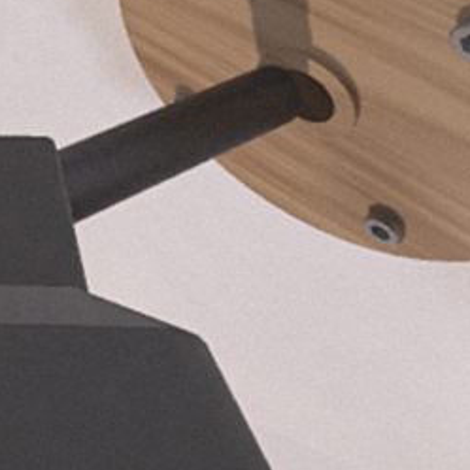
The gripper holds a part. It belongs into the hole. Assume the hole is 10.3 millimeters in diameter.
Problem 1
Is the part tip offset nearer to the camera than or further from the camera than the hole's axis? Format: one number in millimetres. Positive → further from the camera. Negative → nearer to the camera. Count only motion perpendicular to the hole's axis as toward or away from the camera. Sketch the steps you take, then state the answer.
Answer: Tip at [277, 93], hole at [302, 96]
Gap along the axis ≈ 1.6 mm
Pushed straight in, it lands at [282, 87]
Its miss has a component of 5.6 px further from the camera
Scale that way ≈ 4.06 px/mm
Offset = 5.6 / 4.06 = 1.4 mm
=> 1.4
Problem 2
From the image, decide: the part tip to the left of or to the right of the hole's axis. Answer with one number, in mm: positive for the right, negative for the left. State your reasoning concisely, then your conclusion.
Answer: Tip at [277, 93], hole at [302, 96]
Gap along the axis ≈ 1.6 mm
Pushed straight in, it lands at [282, 87]
Its miss has a component of 20.4 px to the left
Scale that way ≈ 6.87 px/mm
Offset = 20.4 / 6.87 = 3.0 mm
=> -3.0
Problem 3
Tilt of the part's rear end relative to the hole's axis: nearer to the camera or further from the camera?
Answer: Nearer
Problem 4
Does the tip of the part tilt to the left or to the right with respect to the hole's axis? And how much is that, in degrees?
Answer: Right, 14 degrees
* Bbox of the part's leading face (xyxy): [255, 68, 300, 118]
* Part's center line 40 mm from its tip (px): [83, 178]
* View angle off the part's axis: 40 degrees
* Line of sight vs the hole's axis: 53 degrees
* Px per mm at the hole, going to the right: 7.0
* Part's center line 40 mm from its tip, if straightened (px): [106, 268]
